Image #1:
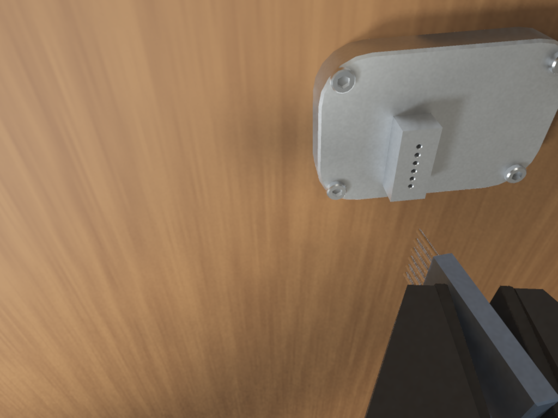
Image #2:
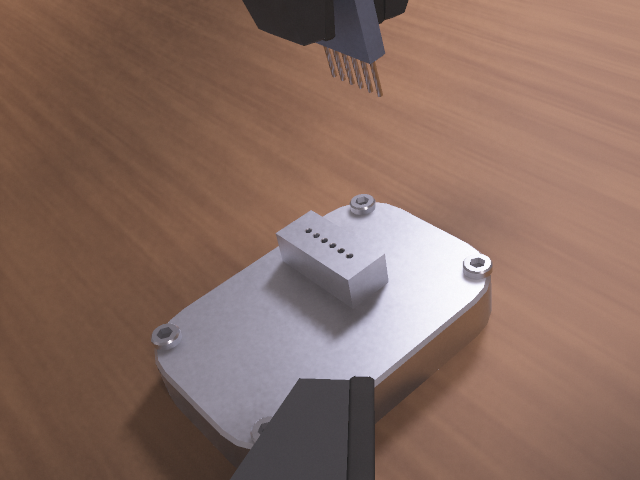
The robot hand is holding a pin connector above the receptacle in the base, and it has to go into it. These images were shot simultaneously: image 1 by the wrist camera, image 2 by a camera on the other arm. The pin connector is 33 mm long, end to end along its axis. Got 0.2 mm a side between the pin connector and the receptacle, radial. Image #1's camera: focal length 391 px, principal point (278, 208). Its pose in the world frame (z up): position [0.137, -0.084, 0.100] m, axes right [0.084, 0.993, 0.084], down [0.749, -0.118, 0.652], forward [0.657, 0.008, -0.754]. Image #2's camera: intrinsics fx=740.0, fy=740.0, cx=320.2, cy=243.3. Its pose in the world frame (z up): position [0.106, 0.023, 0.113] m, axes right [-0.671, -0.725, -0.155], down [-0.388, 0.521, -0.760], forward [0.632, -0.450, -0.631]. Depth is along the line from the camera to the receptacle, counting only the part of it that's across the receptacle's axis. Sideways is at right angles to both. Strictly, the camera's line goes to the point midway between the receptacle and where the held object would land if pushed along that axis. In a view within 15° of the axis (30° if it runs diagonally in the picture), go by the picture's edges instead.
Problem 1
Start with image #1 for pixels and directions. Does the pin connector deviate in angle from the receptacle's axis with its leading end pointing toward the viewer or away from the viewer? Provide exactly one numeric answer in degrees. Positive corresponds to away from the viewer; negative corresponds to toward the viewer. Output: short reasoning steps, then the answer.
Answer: If it were straight, the pin connector would be seen about 52° from end-on
It's seen about 56° from end-on
Its rear end leans 56 - 52 = 4° away from the viewer, so its leading end points toward the viewer
Answer: -4

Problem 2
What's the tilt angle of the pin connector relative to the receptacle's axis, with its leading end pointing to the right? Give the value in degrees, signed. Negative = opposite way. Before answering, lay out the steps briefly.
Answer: Leading end at (411, 253)
30 mm back along its center line: (507, 403)
If it were straight, that would be at (482, 407)
The difference has a component of 24.1 px to the right
At about 7.28 px/mm, that's 24.1 / 7.28 = 3.3 mm
Its rear end leans asin(3.3 / 30) = 6° that way, so its leading end points to the left
Answer: -6

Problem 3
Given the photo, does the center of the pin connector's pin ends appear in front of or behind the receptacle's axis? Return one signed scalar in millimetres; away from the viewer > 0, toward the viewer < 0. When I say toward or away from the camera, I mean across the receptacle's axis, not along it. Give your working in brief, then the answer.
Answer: Image #1: leading end at (411, 253), receptacle at (414, 167)
Image #2: leading end at (356, 85), receptacle at (328, 242)
Let g be the gap along the axis, d the offset away from image #1's camera, and s the offset to the right in image #1
s ≈ -9.5 mm
In image #1 it looks 14.7 mm out along the axis: 0.67 g + 0.75 d + 0.05 s = 14.7
In image #2 it looks 10.6 mm across the axis (right is positive): -0.9 d - 0.44 s = 10.6
Solving: g = 30.6 mm, d = -7.1 mm
Answer: -7.1

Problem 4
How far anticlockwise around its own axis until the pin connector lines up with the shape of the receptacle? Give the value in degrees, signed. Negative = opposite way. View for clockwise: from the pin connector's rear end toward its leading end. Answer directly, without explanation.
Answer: +2

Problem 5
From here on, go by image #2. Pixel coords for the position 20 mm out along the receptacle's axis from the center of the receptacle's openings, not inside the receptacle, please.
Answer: (312, 161)

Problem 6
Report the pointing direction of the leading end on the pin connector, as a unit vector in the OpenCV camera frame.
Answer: [0.26, 0.69, 0.68]

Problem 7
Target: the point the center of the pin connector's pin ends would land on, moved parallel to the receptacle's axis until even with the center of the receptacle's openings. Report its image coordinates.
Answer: (375, 217)

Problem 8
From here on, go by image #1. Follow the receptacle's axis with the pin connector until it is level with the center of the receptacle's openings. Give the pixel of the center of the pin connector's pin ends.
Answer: (371, 166)

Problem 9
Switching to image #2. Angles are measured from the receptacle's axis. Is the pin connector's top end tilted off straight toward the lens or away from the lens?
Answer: Toward the lens, 4 degrees.

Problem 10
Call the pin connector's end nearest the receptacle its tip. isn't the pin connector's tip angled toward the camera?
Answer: no
